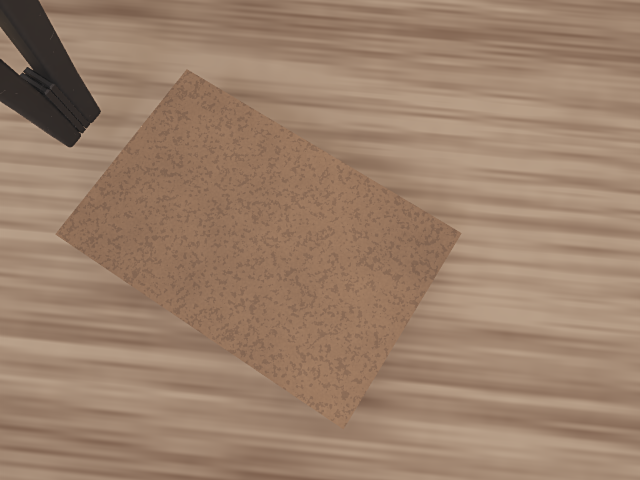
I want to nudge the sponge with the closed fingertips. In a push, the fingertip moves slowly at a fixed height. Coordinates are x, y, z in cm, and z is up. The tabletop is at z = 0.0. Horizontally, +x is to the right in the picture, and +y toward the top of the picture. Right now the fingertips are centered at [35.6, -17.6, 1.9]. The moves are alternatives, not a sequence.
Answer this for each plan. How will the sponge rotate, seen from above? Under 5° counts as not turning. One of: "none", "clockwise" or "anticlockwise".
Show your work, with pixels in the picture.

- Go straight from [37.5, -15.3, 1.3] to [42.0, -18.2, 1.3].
Center of mass: [263, 245]
Path: [141, 74] to [256, 144]
Looking along the push, its line passes 3.1 cm left of the center of mass.
Pushing on the left turns it clockwise.
Answer: clockwise

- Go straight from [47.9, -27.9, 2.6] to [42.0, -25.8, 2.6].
Center of mass: [263, 245]
Path: [439, 426] to [246, 352]
Looking along the push, its line passes 3.5 cm left of the center of mass.
Pushing on the left turns it clockwise.
Answer: clockwise
